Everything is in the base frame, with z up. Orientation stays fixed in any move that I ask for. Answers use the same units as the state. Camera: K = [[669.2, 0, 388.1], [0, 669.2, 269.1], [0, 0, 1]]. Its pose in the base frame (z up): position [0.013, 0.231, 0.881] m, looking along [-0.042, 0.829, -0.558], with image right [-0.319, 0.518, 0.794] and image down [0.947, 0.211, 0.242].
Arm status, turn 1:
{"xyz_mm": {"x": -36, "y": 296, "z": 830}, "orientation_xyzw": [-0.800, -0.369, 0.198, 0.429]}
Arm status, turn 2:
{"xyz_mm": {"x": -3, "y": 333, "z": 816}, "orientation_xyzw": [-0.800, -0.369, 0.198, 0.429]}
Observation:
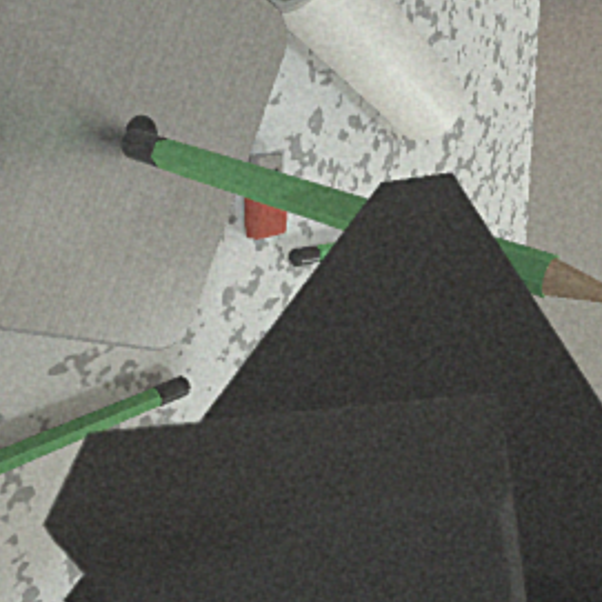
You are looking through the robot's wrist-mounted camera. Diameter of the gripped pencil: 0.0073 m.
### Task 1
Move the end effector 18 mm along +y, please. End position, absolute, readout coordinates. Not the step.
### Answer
{"x": -3, "y": 351, "z": 816}
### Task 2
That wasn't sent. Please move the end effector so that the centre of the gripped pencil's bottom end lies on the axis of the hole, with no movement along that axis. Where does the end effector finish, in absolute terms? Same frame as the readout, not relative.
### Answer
{"x": -7, "y": 336, "z": 816}
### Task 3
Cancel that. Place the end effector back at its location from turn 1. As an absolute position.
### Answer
{"x": -36, "y": 296, "z": 830}
